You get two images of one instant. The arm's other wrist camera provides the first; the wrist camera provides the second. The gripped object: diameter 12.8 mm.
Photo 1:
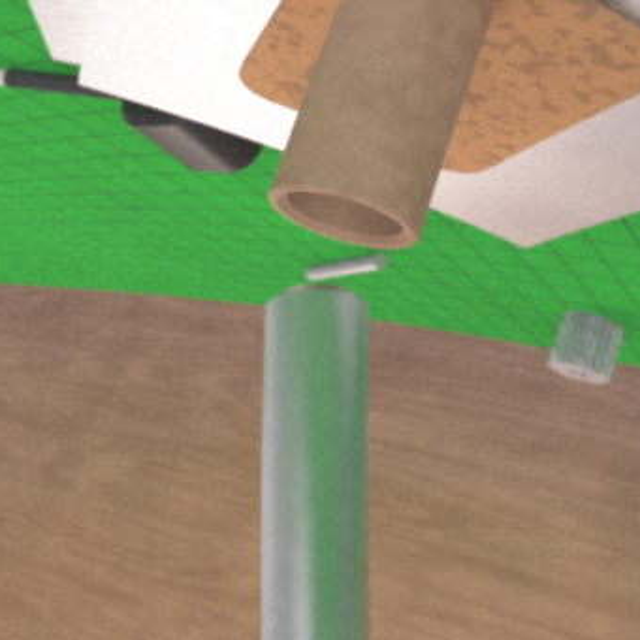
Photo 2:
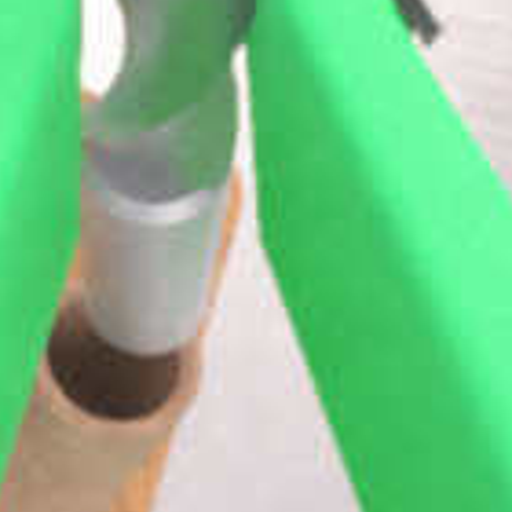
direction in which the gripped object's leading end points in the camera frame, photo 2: [0.00, 0.45, 0.89]
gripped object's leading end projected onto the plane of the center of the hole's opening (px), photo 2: (116, 339)
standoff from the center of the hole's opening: 11 mm
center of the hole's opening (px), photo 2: (116, 353)
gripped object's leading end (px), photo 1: (316, 300)
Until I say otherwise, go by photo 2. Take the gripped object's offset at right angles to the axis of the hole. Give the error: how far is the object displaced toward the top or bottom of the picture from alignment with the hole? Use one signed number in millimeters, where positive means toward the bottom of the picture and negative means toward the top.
-2 mm
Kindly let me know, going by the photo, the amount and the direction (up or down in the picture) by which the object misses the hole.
Up, 2 mm
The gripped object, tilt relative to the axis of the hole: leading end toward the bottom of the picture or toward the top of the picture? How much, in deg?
11° up
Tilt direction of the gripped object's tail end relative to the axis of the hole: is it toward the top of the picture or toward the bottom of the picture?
down
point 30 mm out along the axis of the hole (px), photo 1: (271, 444)
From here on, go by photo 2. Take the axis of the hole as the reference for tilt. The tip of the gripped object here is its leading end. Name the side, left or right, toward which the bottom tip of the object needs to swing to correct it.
left
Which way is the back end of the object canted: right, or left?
It's canted left.
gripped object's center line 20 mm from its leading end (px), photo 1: (315, 452)
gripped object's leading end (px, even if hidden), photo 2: (146, 297)
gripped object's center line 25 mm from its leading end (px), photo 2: (151, 223)
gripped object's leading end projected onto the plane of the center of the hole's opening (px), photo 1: (341, 223)
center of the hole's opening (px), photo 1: (342, 219)
